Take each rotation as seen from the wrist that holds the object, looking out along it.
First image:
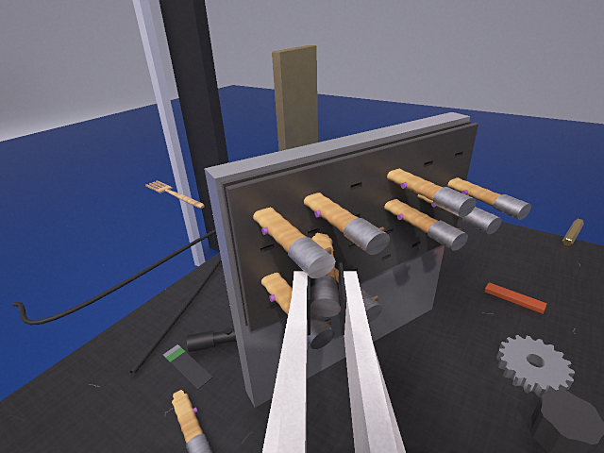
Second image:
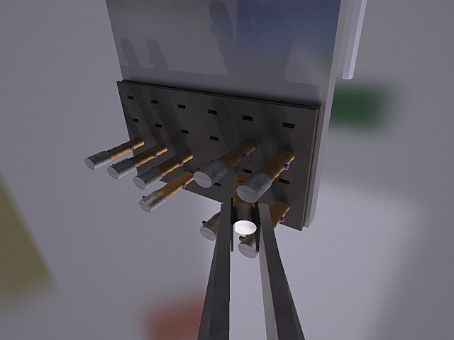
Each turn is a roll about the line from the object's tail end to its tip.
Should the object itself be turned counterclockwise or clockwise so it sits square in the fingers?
counterclockwise
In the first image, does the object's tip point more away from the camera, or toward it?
away
